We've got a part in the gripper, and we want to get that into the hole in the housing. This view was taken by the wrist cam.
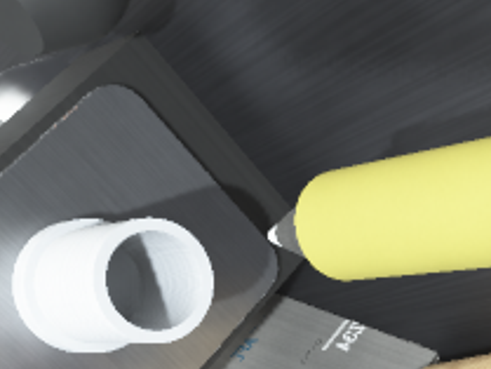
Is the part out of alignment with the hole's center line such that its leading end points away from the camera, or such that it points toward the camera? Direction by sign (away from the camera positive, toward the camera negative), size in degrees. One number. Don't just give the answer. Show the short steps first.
If it were straight, the part would be seen about 31° from end-on
It's seen about 31° from end-on
Its back end leans 31 - 31 = 0°
Answer: 0
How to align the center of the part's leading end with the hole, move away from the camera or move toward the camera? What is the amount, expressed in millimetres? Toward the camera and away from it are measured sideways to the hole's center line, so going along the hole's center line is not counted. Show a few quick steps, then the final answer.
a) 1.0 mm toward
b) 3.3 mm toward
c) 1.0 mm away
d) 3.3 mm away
Leading end at (272, 236), hole at (155, 280)
Gap along the axis ≈ 43.4 mm
Pushed straight in, it lands at (155, 250)
Its miss has a component of 4.8 px away from the camera
Scale that way ≈ 4.79 px/mm
Offset = 4.8 / 4.79 = 1.0 mm
Answer: a
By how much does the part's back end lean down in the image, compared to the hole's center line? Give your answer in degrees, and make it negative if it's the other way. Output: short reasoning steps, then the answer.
Leading end at (272, 236)
50 mm back along its center line: (452, 209)
If it were straight, that would be at (456, 214)
The difference has a component of 5.4 px up in the image
At about 6.98 px/mm, that's 5.4 / 6.98 = 0.8 mm
Its back end leans asin(0.8 / 50) = 1° that way, so its leading end points down in the image
Answer: -1
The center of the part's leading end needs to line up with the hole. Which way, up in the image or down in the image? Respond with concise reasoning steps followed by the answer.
Leading end at (272, 236), hole at (155, 280)
Gap along the axis ≈ 43.4 mm
Pushed straight in, it lands at (155, 250)
Its miss has a component of 30.2 px up in the image
Scale that way ≈ 5.05 px/mm
Offset = 30.2 / 5.05 = 6.0 mm
Answer: Down
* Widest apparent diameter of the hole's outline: 102 px
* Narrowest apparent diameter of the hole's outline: 95 px
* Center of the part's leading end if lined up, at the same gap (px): (271, 271)
